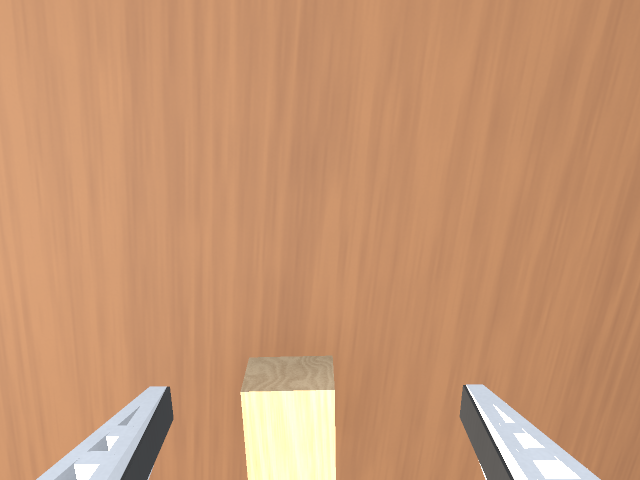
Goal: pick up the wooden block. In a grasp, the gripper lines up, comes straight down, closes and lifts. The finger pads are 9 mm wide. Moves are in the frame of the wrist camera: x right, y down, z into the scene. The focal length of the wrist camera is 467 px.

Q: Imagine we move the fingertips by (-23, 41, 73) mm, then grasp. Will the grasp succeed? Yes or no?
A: Yes
